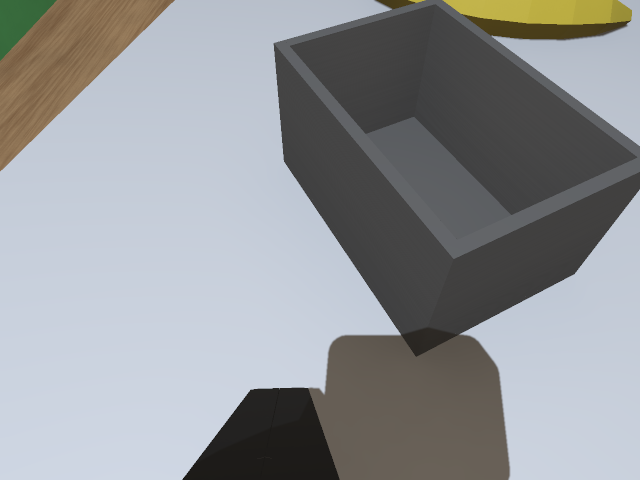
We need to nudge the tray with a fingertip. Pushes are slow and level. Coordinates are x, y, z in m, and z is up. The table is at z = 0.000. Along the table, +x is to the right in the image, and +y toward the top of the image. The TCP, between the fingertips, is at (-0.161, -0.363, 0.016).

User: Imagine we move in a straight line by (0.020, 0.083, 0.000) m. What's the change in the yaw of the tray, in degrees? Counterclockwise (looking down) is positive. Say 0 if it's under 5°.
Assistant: -15

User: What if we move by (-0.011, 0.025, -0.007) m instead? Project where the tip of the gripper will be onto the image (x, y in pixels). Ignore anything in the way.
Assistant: (251, 323)

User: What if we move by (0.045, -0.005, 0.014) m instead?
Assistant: (466, 393)
